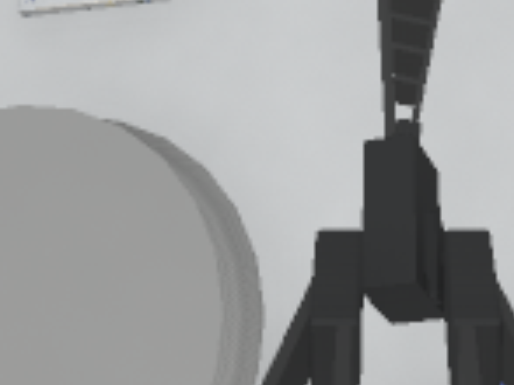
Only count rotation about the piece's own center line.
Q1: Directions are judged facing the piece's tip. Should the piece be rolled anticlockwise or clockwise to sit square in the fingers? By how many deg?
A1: Anticlockwise, 18°
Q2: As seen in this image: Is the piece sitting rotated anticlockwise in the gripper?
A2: Yes
